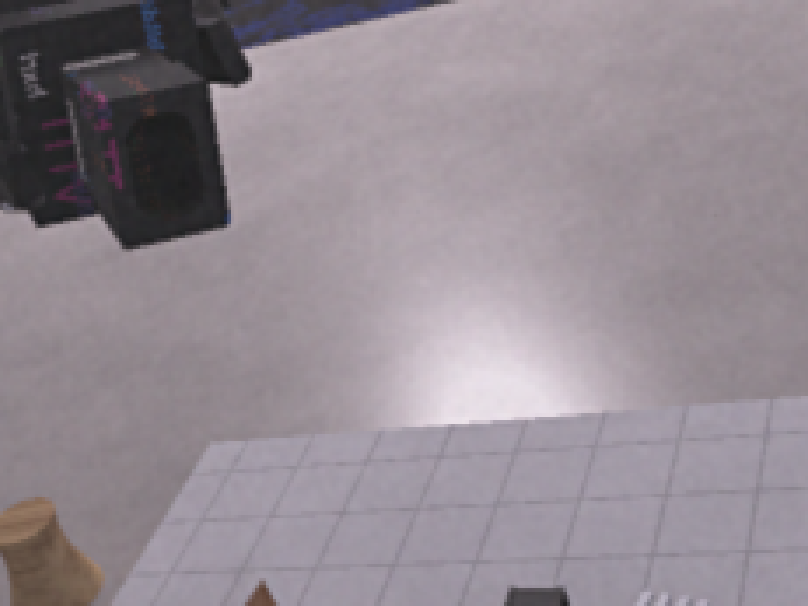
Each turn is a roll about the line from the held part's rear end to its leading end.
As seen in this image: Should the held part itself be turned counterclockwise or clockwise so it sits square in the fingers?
Counterclockwise
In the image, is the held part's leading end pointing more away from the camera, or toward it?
Toward
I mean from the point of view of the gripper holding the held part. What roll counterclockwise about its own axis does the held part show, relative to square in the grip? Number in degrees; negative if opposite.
+17
